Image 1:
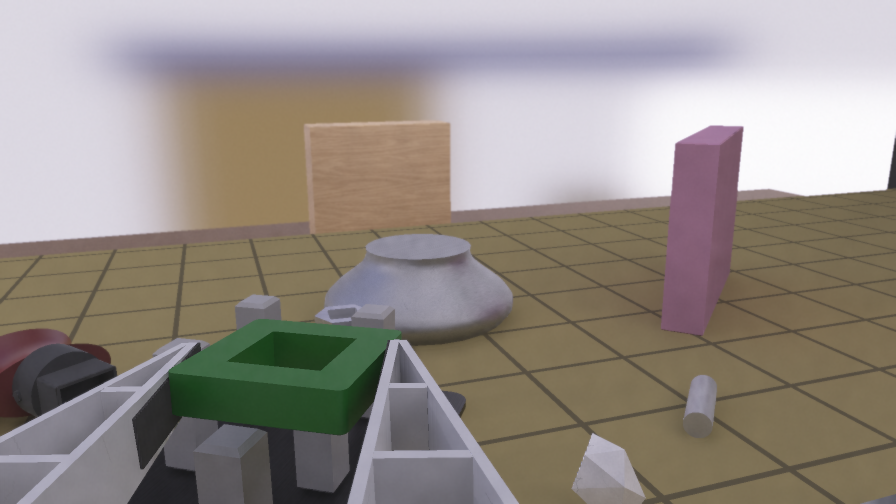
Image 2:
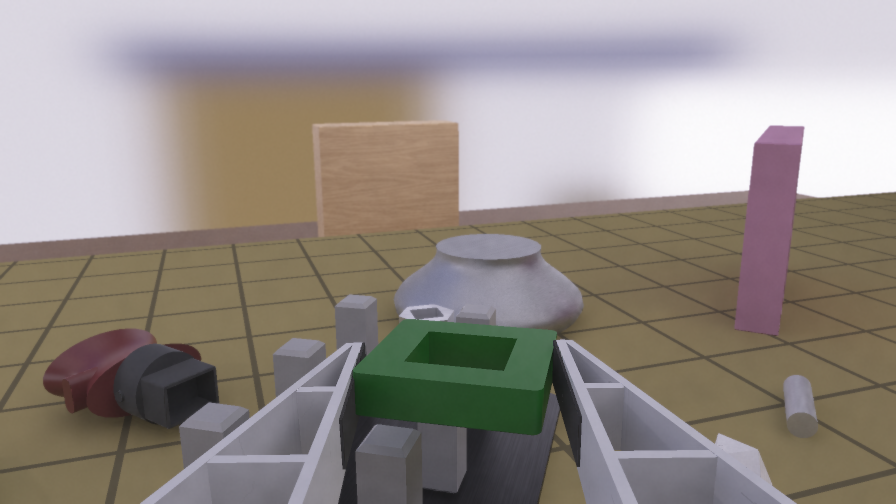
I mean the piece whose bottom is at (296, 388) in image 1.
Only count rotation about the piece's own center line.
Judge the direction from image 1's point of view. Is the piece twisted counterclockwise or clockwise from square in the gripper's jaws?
clockwise
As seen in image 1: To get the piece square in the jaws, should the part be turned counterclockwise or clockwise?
counterclockwise
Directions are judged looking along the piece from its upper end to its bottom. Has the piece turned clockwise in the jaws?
yes
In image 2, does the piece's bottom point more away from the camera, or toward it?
away
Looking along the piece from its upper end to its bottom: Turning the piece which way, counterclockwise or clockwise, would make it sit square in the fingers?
counterclockwise
